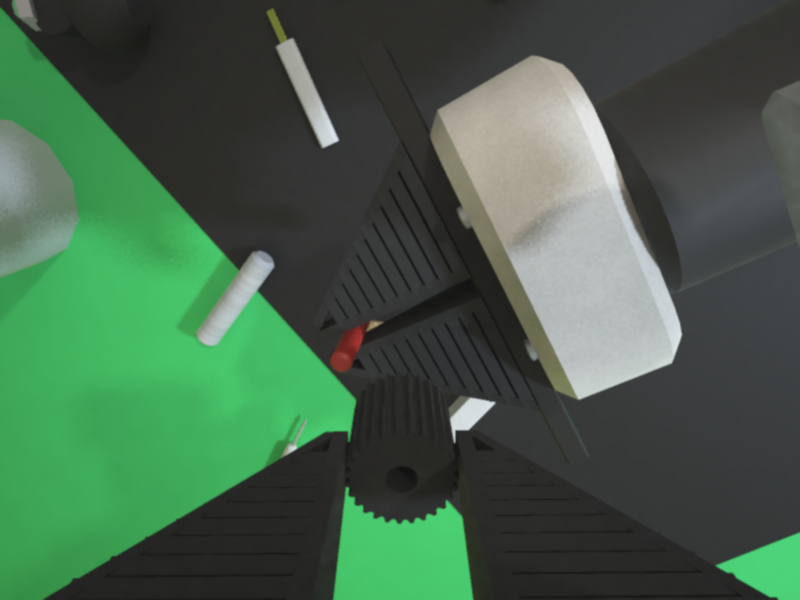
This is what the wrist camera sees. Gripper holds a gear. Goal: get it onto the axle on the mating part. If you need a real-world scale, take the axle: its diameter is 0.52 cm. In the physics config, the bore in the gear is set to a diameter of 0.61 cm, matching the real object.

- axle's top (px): (339, 363)
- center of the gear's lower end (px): (401, 413)
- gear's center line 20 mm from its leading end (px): (401, 473)
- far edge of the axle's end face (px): (338, 370)
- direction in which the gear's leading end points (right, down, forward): [0.00, -0.35, 0.94]
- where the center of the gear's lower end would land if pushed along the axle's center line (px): (404, 399)
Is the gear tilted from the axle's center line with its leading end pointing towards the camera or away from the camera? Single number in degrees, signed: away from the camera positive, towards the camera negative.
2
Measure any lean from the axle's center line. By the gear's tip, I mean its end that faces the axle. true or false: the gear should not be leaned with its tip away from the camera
true
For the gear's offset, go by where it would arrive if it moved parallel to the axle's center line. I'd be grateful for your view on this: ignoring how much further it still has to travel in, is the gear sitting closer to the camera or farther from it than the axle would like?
farther
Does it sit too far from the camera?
Yes.
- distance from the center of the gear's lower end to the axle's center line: 17.5 mm
